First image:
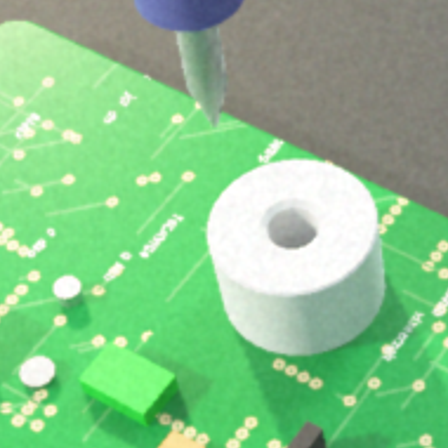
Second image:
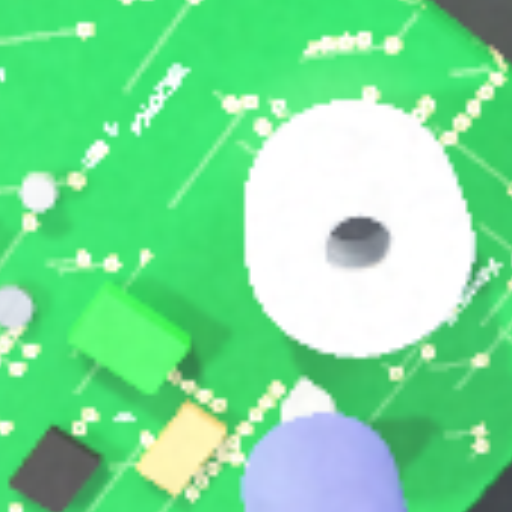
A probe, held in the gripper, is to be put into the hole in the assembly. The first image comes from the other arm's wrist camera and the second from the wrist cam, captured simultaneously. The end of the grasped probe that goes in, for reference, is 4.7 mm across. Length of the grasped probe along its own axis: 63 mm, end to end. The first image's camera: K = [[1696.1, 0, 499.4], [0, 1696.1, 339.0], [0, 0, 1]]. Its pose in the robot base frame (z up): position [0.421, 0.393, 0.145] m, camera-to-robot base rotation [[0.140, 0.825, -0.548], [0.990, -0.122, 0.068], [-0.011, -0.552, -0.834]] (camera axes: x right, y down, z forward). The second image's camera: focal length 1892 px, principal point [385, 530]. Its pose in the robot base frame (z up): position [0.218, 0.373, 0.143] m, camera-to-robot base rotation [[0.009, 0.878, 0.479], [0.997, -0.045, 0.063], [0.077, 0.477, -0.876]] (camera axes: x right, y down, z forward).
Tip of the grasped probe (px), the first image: [215, 125]
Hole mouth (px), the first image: [292, 224]
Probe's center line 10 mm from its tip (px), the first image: [203, 64]
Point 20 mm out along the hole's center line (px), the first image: [274, 124]
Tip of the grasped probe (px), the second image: [303, 382]
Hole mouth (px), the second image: [360, 253]
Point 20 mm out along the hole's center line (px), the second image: [375, 332]
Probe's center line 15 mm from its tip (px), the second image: [315, 452]
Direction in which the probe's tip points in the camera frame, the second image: [-0.10, -0.45, 0.89]
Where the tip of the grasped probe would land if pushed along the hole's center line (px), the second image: [294, 282]
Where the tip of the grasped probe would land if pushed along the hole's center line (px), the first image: [243, 247]
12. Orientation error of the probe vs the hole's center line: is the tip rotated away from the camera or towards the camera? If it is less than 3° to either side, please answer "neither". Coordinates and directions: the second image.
neither
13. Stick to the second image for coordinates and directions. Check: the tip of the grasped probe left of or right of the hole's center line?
Left
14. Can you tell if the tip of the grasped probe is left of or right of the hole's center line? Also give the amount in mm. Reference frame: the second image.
7 mm left
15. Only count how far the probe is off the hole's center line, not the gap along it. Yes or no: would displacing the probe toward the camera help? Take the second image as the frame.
Yes
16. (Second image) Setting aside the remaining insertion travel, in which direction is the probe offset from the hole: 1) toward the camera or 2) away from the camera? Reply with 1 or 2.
2
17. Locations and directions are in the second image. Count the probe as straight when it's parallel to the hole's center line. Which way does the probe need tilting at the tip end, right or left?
Right
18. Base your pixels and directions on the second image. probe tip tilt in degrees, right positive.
-1.6
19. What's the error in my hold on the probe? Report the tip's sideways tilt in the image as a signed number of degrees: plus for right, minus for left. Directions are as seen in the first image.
-1.6°
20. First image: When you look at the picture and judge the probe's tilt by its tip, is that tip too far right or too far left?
The tip is too far left.
